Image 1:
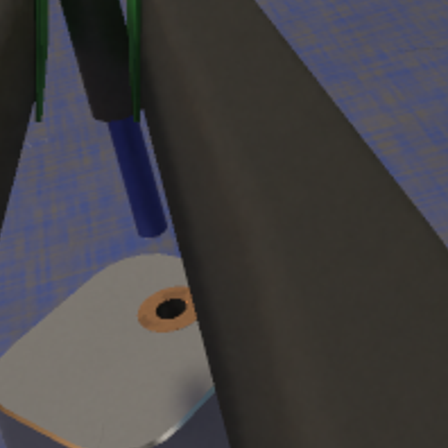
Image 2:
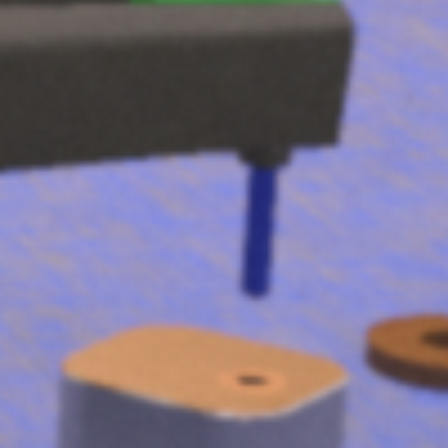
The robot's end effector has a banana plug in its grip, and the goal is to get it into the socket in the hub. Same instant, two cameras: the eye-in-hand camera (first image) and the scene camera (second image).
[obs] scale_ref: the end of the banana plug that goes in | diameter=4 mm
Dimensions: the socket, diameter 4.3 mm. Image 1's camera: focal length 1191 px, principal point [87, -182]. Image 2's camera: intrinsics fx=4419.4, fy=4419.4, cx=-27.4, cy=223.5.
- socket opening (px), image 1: [171, 309]
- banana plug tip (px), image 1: [153, 232]
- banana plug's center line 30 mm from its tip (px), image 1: [94, 19]
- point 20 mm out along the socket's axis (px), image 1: [133, 173]
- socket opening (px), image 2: [251, 380]
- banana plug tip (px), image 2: [254, 296]
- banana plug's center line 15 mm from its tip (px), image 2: [262, 184]
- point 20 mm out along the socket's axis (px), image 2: [262, 232]
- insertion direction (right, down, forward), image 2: [-0.05, 0.96, 0.28]
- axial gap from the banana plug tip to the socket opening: 0.012 m
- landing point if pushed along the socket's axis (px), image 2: [248, 382]
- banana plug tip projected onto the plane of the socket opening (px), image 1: [175, 310]
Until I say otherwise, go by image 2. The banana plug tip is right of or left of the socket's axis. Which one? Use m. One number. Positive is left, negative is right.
0.000
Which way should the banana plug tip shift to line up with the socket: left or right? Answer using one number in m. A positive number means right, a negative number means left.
0.000
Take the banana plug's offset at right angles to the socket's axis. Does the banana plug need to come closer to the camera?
No.
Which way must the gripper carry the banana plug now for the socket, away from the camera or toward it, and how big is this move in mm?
Away from the camera, 1 mm.
